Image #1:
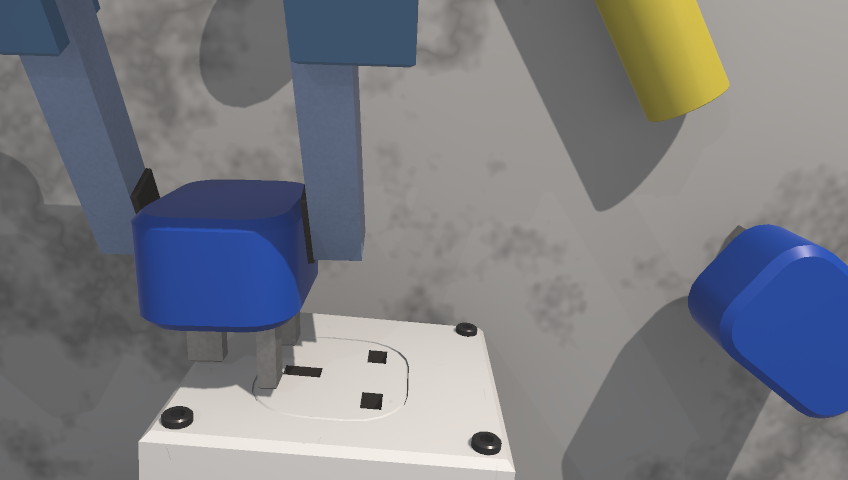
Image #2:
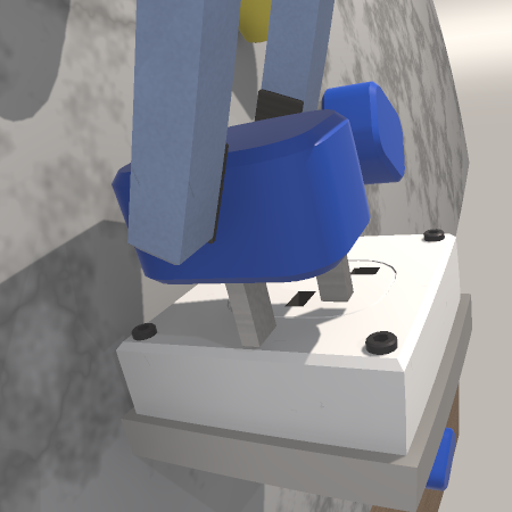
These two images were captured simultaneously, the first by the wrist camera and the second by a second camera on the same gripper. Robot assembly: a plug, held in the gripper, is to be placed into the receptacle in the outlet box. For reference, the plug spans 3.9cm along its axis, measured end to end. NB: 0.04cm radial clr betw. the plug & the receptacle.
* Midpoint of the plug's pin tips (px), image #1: (240, 359)
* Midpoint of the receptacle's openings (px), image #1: (334, 373)
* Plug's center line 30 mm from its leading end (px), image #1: (234, 236)
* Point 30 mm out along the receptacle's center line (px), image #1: (343, 253)
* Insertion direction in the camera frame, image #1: [-0.10, 0.96, 0.27]
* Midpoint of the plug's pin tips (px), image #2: (275, 319)
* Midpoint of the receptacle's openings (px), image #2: (311, 286)
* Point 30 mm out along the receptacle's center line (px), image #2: (286, 164)
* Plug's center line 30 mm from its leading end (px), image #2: (238, 182)
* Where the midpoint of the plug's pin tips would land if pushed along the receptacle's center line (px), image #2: (276, 327)
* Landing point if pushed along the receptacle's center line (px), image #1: (240, 366)
